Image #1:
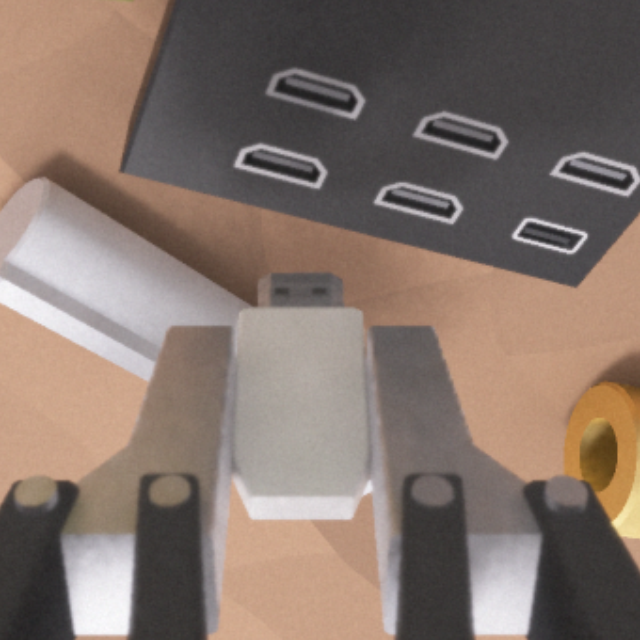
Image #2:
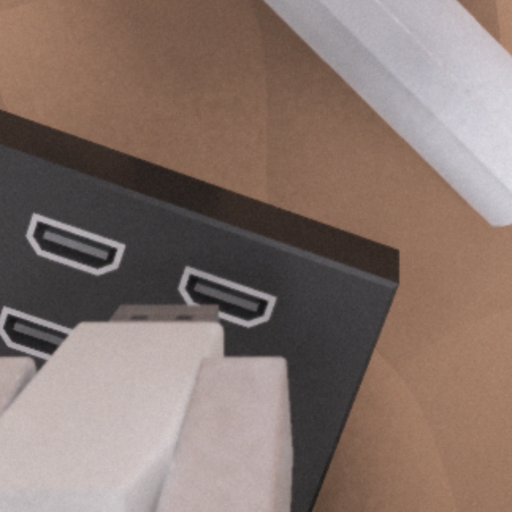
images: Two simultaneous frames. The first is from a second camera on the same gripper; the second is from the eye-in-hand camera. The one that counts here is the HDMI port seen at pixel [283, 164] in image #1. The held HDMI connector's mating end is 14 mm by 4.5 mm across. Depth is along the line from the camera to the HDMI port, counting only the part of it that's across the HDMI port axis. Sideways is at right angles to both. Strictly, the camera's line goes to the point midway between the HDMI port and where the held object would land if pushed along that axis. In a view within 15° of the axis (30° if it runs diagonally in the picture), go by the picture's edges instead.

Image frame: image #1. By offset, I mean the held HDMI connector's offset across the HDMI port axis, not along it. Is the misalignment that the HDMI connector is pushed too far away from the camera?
Yes
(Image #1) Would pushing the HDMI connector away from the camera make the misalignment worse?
Yes
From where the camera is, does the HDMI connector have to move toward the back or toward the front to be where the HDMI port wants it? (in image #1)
front
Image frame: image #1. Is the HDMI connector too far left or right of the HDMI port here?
right
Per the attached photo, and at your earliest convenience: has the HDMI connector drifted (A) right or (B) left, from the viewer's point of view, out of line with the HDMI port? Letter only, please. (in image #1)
A
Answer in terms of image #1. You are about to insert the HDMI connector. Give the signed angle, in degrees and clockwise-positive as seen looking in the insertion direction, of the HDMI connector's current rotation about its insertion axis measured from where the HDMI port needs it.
-20°
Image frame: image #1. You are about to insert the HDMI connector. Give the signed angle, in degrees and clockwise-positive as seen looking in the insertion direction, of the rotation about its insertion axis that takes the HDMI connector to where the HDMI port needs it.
+20°
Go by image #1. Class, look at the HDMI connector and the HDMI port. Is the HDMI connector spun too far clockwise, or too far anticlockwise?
anticlockwise
